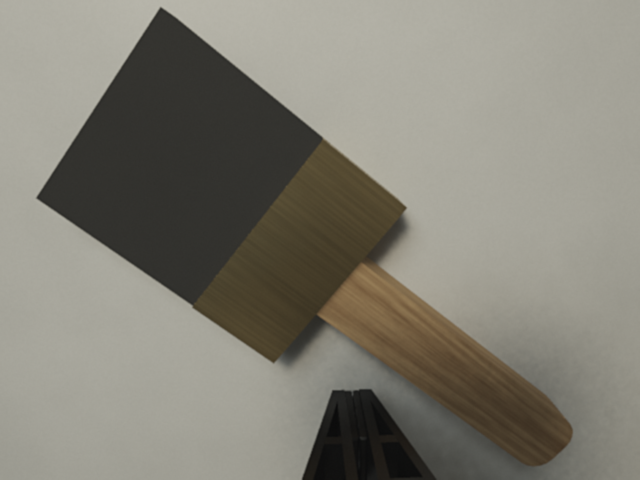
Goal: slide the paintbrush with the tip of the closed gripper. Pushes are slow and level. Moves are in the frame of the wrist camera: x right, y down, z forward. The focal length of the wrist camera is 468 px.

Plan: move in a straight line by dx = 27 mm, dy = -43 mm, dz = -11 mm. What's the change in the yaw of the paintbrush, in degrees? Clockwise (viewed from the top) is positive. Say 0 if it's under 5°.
-30

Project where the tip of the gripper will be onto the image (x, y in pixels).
[457, 263]

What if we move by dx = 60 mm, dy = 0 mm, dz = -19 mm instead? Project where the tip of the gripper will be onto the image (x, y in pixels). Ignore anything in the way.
[600, 438]
